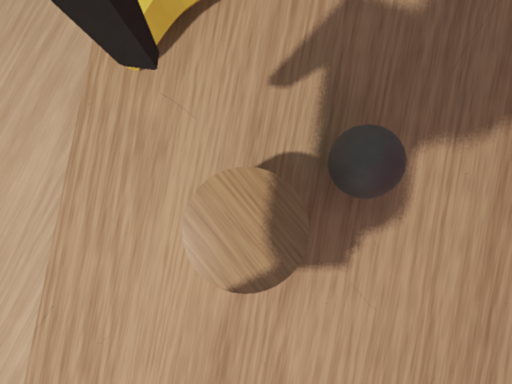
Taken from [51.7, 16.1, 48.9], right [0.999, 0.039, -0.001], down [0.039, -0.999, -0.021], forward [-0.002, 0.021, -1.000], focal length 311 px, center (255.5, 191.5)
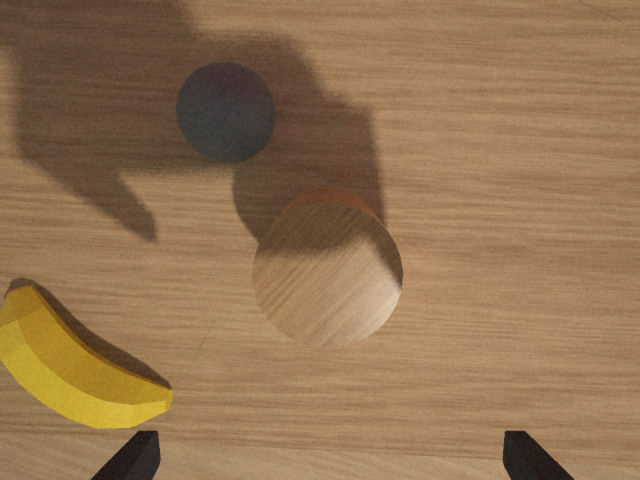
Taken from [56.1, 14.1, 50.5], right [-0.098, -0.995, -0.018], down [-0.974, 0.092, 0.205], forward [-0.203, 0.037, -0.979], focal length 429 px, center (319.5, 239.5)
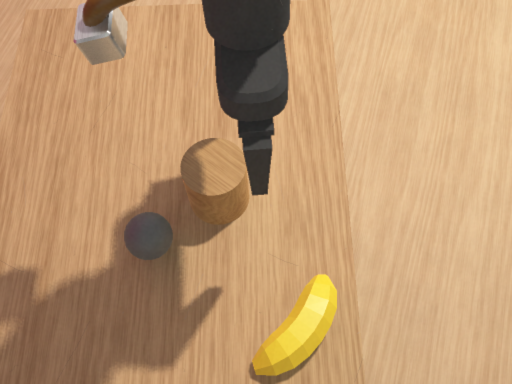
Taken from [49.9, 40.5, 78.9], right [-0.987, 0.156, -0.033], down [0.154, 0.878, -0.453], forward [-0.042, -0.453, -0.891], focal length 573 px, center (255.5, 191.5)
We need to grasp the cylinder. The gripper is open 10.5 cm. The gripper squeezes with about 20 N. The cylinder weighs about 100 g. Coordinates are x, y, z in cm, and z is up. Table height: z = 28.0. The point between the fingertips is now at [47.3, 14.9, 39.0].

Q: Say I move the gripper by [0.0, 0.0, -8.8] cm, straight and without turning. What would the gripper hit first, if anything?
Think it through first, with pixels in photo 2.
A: Path of the gripper's tip: [330, 445] to [329, 328]
Height above the table: 11.0 cm to 2.2 cm
Nothing is in the way.
Answer: Nothing
